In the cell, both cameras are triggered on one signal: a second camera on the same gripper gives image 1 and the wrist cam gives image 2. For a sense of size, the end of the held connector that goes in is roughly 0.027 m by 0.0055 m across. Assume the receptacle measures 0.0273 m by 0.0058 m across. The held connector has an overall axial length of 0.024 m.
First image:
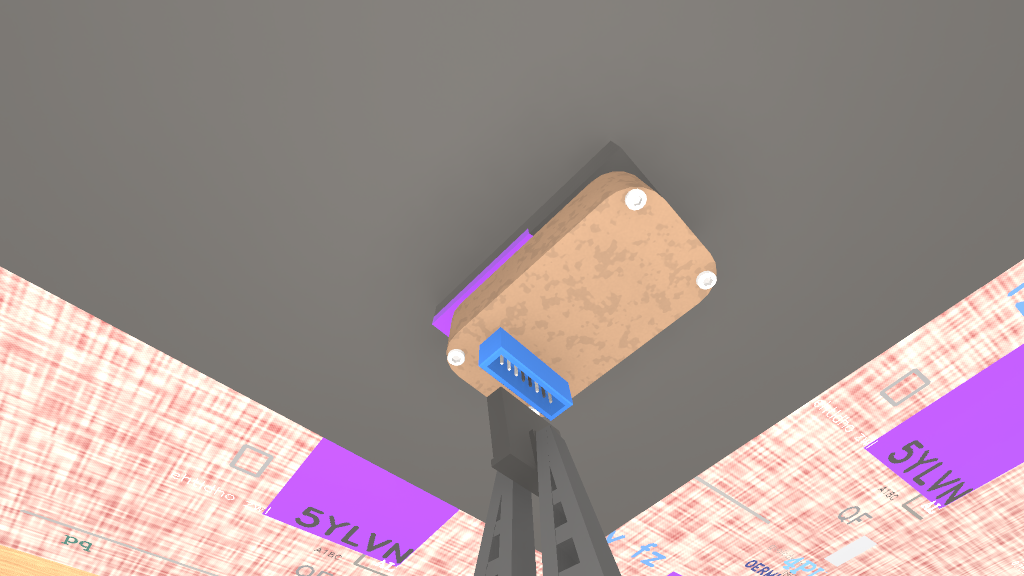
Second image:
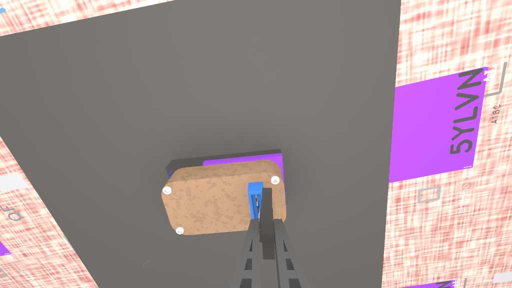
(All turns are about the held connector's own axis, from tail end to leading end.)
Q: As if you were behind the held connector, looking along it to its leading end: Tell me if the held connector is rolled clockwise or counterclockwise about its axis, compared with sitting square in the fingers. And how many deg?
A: counterclockwise, 3°

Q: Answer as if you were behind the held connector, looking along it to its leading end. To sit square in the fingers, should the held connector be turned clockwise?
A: yes

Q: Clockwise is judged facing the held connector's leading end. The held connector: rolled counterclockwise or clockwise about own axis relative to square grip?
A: clockwise

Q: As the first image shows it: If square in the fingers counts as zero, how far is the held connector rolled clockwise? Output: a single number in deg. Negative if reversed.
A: -3
